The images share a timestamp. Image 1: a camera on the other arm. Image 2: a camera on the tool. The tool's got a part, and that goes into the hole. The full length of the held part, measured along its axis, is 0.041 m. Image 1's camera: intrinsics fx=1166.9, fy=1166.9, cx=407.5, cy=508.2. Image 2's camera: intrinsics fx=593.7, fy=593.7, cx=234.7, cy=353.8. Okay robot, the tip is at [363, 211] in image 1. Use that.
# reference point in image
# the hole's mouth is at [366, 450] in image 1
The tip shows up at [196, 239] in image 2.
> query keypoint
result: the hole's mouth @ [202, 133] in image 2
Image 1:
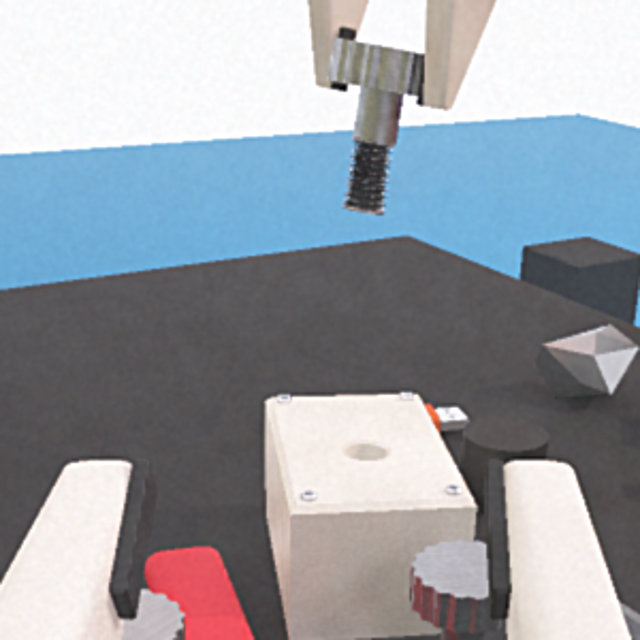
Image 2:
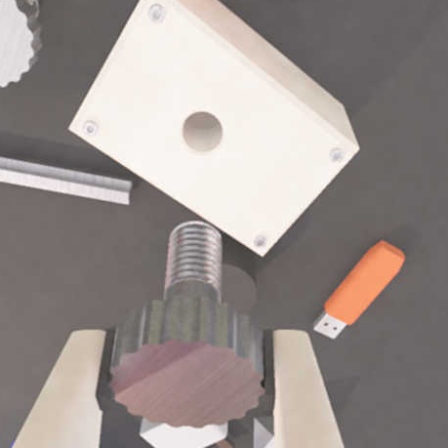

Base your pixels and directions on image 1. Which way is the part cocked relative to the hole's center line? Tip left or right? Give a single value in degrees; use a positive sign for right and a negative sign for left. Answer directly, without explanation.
-7
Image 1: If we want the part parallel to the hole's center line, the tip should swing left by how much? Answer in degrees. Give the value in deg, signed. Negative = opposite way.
-7
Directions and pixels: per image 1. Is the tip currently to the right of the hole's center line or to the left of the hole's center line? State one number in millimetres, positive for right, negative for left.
-3
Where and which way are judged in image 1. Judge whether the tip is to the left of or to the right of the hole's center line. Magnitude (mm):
left, 3 mm
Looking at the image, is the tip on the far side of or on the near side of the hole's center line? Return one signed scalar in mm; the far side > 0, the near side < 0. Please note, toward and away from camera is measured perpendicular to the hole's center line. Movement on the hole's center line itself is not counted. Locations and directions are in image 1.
0
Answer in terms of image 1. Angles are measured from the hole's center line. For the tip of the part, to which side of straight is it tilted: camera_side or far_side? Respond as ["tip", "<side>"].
["tip", "camera_side"]
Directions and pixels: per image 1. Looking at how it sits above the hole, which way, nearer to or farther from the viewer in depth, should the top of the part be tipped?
Toward the viewer
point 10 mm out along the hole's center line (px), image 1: [367, 418]
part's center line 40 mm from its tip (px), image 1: [388, 52]
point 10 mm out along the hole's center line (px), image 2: [200, 145]
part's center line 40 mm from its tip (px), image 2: [187, 384]
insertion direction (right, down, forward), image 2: [0.01, -0.66, 0.75]
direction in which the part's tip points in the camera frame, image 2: [0.00, -0.79, 0.61]
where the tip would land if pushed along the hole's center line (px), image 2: [208, 125]
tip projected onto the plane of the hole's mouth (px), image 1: [355, 450]
